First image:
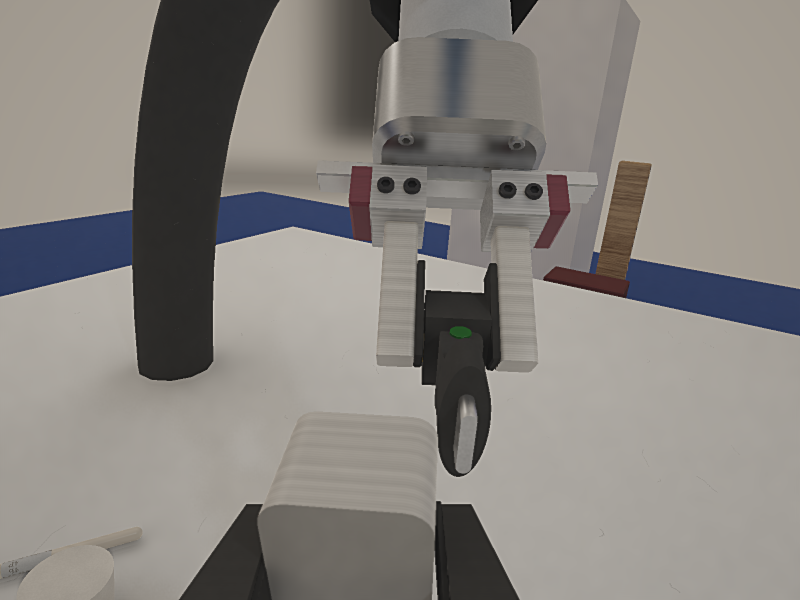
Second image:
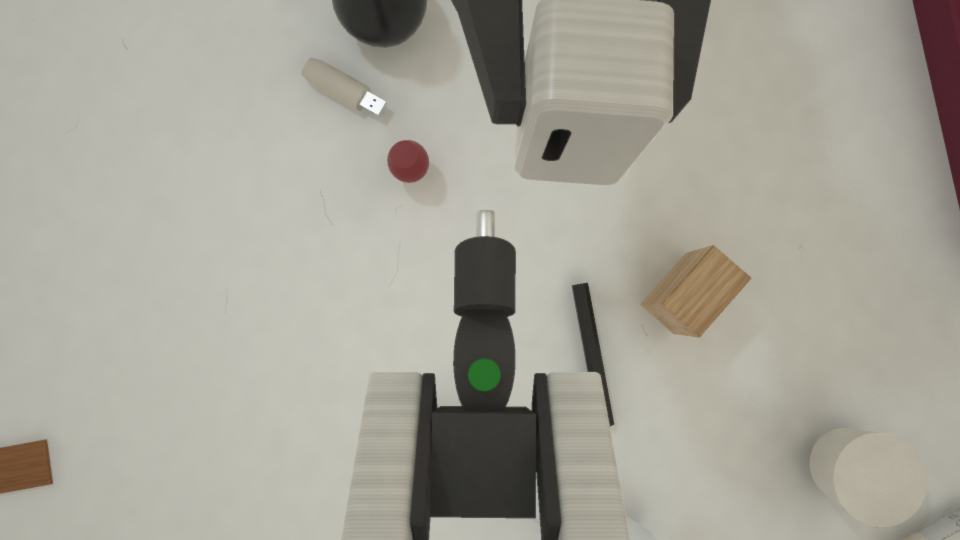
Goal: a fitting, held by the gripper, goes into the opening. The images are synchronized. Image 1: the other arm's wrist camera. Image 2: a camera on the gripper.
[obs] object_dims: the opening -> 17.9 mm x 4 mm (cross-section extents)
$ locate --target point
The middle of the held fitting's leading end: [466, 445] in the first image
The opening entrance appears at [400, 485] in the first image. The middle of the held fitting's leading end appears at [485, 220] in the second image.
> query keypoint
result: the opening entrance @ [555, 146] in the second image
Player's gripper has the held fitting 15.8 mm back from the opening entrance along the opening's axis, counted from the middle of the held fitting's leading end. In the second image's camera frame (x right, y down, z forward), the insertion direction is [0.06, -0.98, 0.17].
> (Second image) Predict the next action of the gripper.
Swing the fitting's back end 3° to the left, pivoting on its tip. Twist it 2° clockwise, as seen from its back end. Move the fitting 14 mm to the right and 2 mm toward the viewer. Then guide it straight in.
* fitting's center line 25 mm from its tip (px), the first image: [458, 380]
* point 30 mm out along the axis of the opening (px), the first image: [411, 391]
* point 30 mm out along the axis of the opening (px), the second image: [549, 290]
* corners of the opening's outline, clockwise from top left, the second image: [552, 128], [573, 130], [558, 161], [540, 160]
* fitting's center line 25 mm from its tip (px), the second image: [484, 342]
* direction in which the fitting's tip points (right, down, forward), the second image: [0.01, -0.99, 0.16]
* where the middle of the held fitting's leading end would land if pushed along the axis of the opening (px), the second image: [490, 147]
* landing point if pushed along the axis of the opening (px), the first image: [468, 502]
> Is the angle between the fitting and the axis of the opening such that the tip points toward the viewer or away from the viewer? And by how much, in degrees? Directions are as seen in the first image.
toward, 1°
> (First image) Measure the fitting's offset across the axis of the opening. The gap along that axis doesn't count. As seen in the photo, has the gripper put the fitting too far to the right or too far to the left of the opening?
It has put it too far to the right.
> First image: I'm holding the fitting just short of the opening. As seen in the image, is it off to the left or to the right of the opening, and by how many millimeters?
To the right, 13 mm
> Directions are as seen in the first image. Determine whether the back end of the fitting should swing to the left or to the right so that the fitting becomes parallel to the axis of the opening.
right
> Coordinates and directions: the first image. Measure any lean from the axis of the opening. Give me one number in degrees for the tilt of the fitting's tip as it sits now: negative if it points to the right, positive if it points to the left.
-3°
